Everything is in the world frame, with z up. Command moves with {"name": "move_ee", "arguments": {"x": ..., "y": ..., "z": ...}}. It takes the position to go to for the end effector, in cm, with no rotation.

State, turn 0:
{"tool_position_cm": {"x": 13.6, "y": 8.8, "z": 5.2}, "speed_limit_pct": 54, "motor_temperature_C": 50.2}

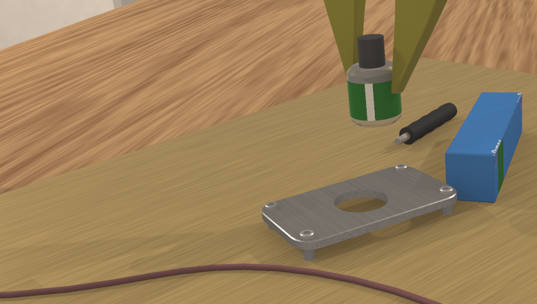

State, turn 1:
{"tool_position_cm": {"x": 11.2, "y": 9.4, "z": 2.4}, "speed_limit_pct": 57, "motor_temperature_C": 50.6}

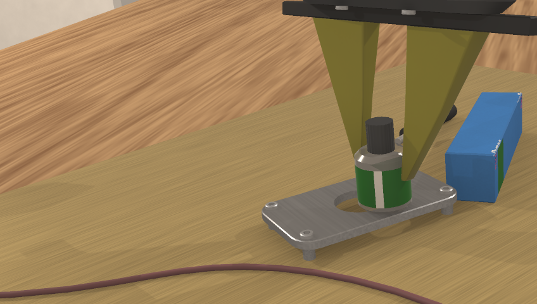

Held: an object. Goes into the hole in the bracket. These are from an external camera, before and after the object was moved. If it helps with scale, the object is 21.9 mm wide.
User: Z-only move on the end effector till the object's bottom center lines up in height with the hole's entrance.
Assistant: {"name": "move_ee", "arguments": {"x": 11.2, "y": 9.4, "z": 2.3}}

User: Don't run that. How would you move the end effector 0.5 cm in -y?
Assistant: {"name": "move_ee", "arguments": {"x": 11.2, "y": 8.9, "z": 2.4}}
